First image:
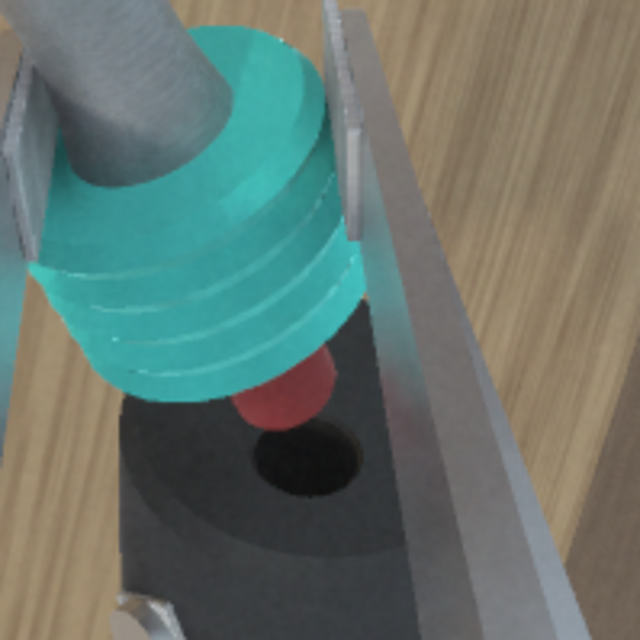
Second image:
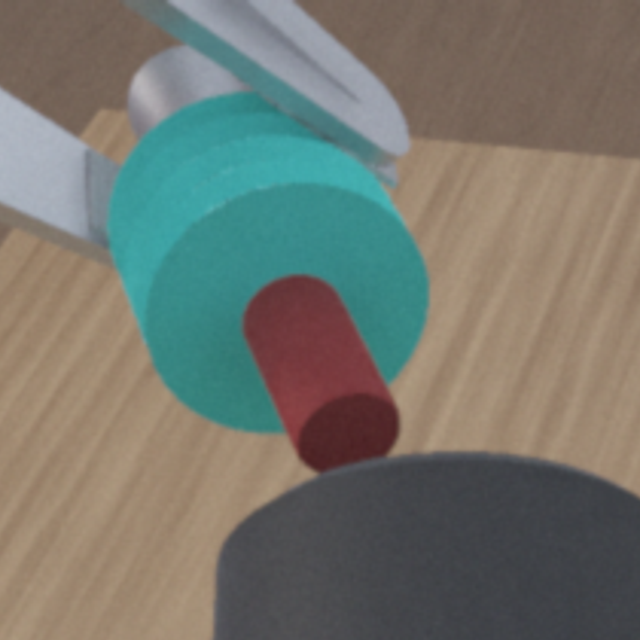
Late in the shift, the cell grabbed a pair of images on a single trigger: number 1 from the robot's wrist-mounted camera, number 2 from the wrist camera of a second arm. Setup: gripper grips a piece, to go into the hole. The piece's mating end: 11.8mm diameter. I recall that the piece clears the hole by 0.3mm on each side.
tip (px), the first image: (286, 386)
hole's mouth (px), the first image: (306, 451)
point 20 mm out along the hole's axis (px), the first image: (319, 324)
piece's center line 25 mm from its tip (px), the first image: (206, 231)
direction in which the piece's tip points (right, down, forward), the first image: [0.33, 0.77, 0.55]
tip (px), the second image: (350, 436)
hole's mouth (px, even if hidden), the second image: (396, 550)
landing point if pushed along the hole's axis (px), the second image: (350, 551)
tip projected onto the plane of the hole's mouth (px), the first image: (279, 471)
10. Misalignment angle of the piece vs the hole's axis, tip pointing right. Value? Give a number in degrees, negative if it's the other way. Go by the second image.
+18.8
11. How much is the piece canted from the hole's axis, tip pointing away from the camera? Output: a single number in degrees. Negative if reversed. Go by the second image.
-14.0
